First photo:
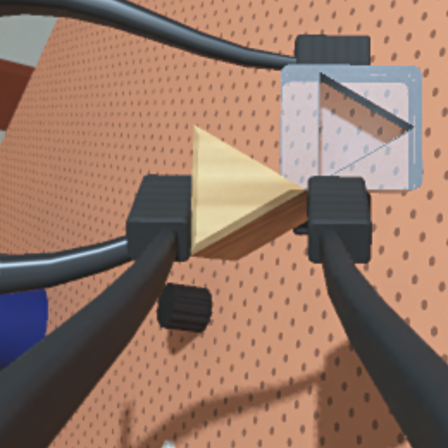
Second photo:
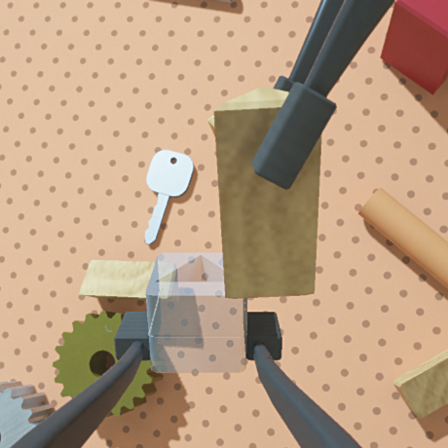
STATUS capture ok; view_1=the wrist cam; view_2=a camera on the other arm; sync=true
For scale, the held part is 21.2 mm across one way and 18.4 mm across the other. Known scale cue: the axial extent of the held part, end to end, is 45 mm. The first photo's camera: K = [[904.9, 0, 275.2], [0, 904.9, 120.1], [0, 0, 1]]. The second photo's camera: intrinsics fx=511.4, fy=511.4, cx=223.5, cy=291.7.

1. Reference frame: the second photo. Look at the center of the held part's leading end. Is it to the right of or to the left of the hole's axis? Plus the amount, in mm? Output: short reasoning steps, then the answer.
Tip at (267, 286), hole at (199, 272)
Gap along the axis ≈ 3.6 mm
Pushed straight in, it lands at (267, 299)
Its miss has a component of 68.3 px to the right
Scale that way ≈ 3.74 px/mm
Offset = 68.3 / 3.74 = 18.3 mm
Answer: 18.3 mm right
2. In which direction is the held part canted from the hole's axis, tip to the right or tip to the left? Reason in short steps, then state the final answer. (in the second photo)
Tip at (267, 286)
30 mm back along its center line: (266, 168)
If it were straight, that would be at (272, 164)
The difference has a component of 7.0 px to the left
At about 4.54 px/mm, that's 7.0 / 4.54 = 1.5 mm
Its rear end leans asin(1.5 / 30) = 3° that way, so its tip points to the right
Answer: Right
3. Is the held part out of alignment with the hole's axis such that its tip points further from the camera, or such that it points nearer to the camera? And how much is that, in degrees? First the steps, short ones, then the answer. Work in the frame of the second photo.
If it were straight, the held part would be seen about 65° from end-on
It's seen about 59° from end-on
Its rear end leans 65 - 59 = 6° nearer to the camera, so its tip points further from the camera
Answer: 6° further
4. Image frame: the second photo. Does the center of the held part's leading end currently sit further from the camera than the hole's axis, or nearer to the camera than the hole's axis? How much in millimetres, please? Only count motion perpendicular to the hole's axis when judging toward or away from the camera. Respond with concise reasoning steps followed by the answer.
Tip at (267, 286), hole at (199, 272)
Gap along the axis ≈ 3.6 mm
Pushed straight in, it lands at (267, 299)
Its miss has a component of 26.8 px nearer to the camera
Scale that way ≈ 1.56 px/mm
Offset = 26.8 / 1.56 = 17.2 mm
Answer: 17.2 mm nearer
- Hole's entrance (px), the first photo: (351, 126)
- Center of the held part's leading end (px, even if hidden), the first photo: (267, 210)
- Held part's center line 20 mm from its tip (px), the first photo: (252, 202)
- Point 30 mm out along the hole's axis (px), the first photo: (361, 108)
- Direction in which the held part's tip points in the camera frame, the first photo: [0.13, 0.17, 0.98]
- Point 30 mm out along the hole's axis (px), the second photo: (196, 164)
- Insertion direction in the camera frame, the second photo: [0.00, 0.90, 0.43]
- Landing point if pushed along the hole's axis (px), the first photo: (268, 210)
